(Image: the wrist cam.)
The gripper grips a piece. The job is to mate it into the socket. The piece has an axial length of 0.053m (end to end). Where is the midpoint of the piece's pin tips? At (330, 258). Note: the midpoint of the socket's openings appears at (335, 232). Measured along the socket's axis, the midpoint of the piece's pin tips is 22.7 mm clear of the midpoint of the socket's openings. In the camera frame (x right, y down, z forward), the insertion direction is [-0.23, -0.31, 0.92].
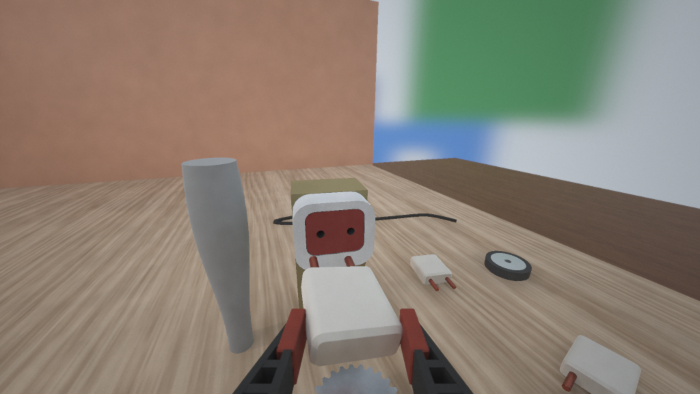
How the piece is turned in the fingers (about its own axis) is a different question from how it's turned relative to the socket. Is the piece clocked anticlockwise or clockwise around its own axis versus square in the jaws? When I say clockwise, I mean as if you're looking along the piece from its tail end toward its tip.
Clockwise

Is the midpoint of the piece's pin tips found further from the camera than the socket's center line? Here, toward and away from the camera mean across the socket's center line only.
Yes

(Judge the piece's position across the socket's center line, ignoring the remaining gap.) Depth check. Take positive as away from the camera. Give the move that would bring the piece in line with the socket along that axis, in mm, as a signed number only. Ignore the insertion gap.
-1.7

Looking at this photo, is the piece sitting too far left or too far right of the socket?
It's sitting too far left.

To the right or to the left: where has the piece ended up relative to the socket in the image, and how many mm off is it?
To the left, 7.3 mm

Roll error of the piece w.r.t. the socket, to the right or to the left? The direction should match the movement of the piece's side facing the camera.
Right

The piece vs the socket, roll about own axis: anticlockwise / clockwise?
Clockwise

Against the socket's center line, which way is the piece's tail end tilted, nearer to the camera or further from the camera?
Further
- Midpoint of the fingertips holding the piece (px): (352, 323)
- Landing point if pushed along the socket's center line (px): (325, 238)
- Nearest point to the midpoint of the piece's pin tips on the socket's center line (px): (343, 251)
